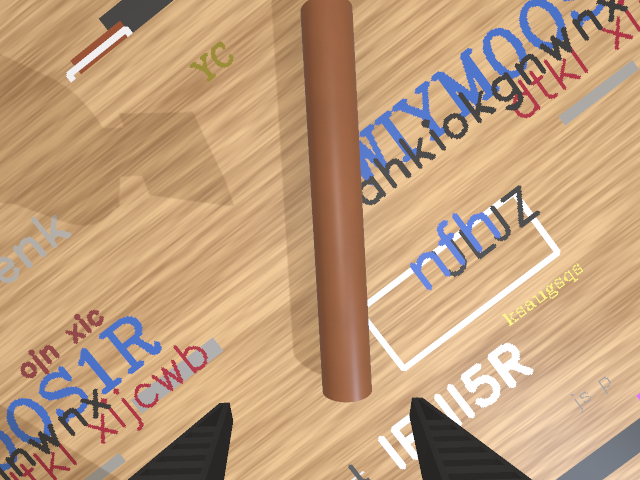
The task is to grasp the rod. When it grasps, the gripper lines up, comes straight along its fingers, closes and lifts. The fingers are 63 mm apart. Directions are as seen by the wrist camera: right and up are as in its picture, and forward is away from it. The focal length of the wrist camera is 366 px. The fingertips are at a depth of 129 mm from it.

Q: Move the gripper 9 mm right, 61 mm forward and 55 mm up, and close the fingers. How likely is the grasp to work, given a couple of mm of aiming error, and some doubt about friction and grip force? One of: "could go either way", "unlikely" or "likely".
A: unlikely

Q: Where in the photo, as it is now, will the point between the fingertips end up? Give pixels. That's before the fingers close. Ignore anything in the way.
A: (338, 249)

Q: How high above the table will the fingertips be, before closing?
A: 29 mm
